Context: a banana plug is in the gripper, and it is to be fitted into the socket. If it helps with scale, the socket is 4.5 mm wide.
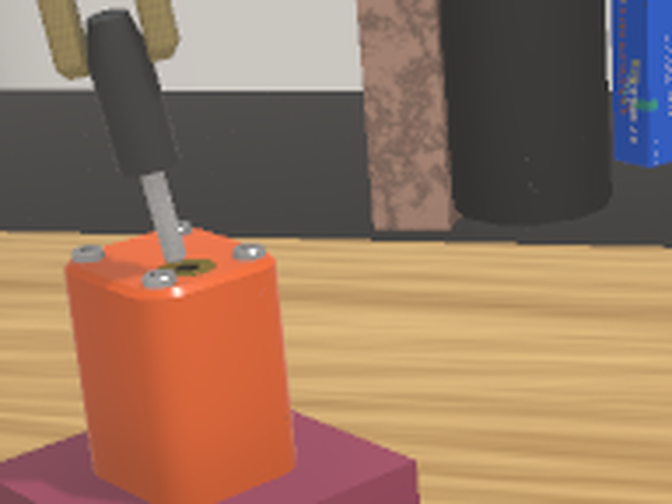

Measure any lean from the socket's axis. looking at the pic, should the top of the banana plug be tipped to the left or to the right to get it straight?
right

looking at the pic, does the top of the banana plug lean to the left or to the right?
left
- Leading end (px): (176, 259)
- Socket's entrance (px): (187, 267)
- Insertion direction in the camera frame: [0.06, 0.92, 0.38]
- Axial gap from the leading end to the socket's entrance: 2.2 mm
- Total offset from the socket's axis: 2.3 mm
